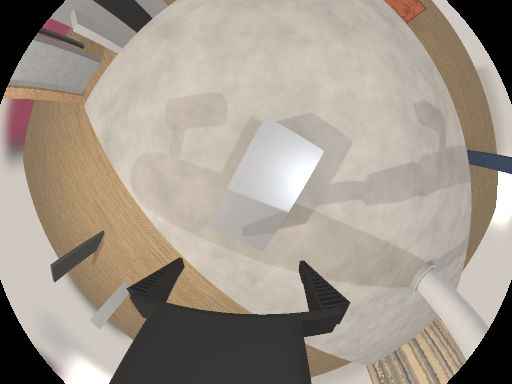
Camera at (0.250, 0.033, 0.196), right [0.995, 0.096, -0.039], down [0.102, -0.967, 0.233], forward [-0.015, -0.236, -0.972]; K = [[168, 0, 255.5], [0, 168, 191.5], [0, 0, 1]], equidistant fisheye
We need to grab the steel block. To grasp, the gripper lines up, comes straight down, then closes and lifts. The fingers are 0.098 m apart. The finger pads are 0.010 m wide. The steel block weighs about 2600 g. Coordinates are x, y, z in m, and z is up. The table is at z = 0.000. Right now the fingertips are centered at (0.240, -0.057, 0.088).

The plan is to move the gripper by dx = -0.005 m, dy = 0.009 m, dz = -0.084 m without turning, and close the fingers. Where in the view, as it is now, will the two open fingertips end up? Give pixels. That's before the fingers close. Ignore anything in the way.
(206, 217) and (283, 217)

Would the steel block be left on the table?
Yes

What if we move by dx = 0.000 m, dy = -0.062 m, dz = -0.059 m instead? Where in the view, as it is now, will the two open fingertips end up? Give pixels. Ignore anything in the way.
(206, 272) and (280, 274)

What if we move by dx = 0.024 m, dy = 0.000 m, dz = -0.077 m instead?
(226, 229) and (305, 227)

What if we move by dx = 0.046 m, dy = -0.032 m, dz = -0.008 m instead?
(235, 289) and (333, 284)

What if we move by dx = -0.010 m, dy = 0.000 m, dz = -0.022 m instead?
(183, 247) and (283, 250)

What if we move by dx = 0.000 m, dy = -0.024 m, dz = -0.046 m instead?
(201, 255) and (286, 257)

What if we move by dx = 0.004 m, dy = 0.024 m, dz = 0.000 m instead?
(185, 240) and (310, 241)

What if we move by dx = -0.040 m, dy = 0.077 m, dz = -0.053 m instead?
(168, 164) and (260, 158)

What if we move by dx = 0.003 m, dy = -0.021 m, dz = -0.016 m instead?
(195, 269) and (294, 272)
